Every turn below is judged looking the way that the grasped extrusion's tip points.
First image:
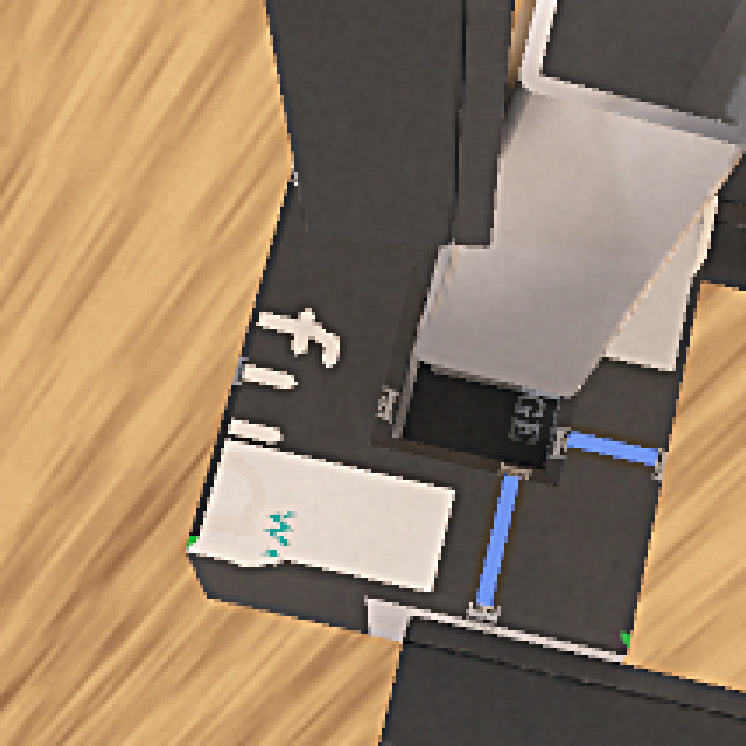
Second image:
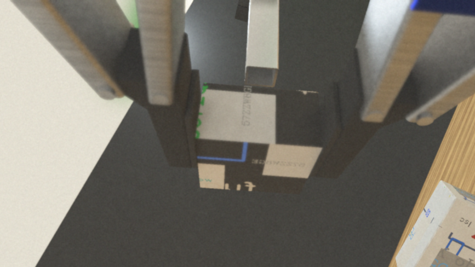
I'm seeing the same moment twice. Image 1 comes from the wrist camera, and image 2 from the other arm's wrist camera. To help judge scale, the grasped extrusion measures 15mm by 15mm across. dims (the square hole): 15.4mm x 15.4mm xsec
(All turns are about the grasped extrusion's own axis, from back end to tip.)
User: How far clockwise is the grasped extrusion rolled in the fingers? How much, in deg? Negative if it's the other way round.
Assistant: +8.1
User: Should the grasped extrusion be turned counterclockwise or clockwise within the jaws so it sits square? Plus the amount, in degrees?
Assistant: counterclockwise, 8.1 degrees
